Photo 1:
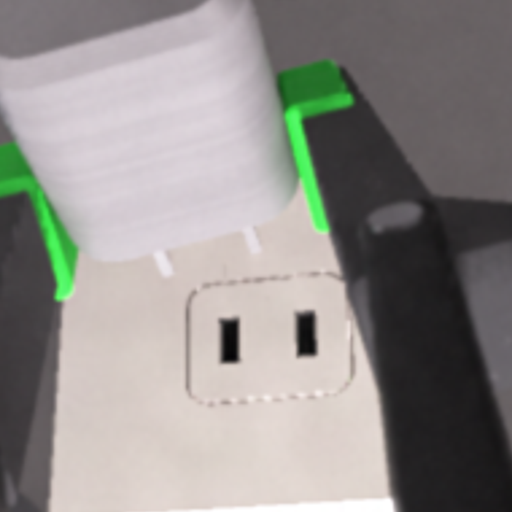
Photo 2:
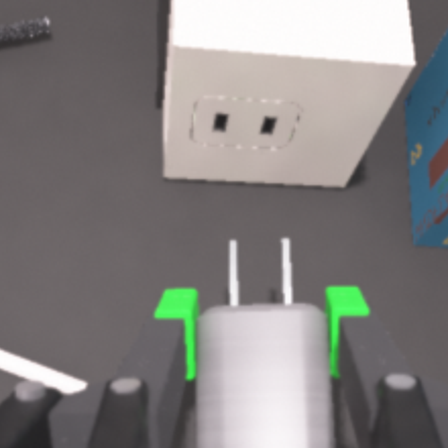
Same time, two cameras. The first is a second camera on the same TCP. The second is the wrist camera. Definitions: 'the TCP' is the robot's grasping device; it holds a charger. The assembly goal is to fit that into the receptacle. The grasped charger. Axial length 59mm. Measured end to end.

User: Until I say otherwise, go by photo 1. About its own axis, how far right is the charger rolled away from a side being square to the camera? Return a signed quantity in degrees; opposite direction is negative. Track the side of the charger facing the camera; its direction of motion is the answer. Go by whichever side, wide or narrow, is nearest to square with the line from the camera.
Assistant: -8.9

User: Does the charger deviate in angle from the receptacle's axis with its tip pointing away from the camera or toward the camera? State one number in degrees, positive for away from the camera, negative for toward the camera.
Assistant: -1.8

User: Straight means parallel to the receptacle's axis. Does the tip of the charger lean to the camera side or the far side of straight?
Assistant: It leans to the camera side, by 1.8°.

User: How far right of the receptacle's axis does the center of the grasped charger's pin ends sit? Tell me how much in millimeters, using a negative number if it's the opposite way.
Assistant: -3

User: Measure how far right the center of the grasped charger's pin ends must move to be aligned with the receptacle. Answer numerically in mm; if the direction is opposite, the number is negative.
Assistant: +3

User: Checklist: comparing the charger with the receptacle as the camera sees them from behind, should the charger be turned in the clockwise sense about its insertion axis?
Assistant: Yes

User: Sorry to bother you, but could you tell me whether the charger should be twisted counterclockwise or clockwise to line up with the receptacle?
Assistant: Clockwise

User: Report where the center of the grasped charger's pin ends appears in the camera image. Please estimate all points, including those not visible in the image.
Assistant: [209, 247]

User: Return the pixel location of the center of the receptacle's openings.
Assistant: [267, 336]

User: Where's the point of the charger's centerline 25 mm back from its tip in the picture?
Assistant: [168, 147]

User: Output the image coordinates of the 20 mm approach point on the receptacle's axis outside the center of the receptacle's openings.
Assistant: [245, 281]

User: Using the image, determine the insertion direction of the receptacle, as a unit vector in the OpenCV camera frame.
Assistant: [0.24, 0.53, 0.81]

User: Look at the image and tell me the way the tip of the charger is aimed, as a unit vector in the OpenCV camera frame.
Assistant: [0.24, 0.56, 0.79]

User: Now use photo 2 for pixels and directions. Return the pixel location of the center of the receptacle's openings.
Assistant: [244, 124]

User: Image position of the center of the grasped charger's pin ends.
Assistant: [259, 243]

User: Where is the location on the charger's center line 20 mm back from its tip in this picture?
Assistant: [261, 322]

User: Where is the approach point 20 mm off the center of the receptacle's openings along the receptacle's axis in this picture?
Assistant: [246, 192]

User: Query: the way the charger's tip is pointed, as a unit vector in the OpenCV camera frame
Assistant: [-0.03, -0.96, 0.28]

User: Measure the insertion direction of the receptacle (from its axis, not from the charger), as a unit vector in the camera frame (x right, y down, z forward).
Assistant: [-0.03, -0.95, 0.31]

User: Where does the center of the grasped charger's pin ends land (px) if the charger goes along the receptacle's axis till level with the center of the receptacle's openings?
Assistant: [254, 120]

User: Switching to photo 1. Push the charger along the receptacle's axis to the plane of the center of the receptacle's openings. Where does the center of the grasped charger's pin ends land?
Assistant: [253, 349]
